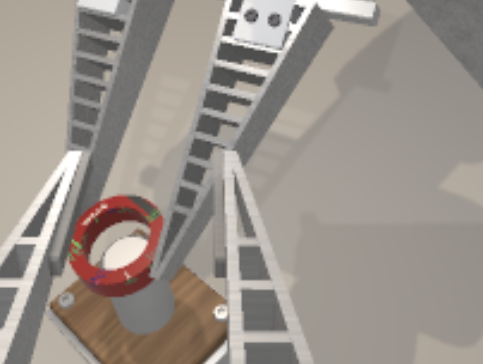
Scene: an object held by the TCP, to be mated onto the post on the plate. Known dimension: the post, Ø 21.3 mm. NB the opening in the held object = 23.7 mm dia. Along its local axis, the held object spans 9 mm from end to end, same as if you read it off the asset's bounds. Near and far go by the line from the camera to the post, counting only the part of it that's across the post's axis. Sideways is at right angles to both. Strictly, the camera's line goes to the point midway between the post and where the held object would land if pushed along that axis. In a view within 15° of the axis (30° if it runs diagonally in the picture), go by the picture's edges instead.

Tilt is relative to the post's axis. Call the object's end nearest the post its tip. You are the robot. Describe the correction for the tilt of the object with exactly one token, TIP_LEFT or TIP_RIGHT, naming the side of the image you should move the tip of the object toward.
TIP_LEFT

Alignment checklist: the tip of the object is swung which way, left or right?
right

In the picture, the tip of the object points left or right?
right

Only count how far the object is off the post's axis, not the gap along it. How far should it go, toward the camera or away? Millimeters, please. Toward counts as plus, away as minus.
+1.9 mm
